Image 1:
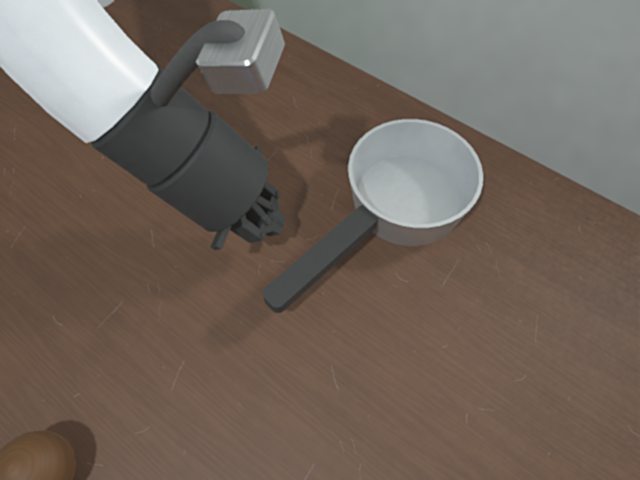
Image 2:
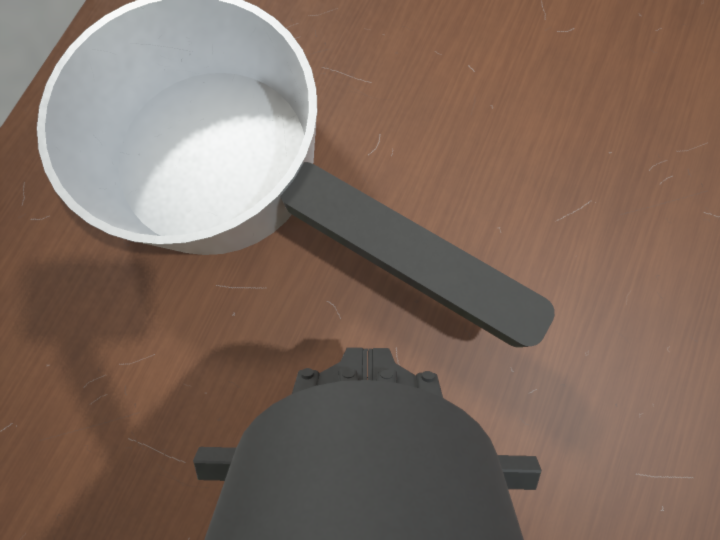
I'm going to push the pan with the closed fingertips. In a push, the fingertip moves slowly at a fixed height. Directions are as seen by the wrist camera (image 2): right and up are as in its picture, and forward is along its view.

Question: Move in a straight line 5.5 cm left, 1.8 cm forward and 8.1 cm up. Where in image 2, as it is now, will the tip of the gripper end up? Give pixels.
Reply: (247, 176)

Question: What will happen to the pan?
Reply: It slides along with almost no turn.

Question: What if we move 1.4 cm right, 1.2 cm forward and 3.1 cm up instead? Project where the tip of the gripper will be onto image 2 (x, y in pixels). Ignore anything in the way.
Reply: (399, 286)

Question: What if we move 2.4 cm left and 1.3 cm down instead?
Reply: (309, 394)
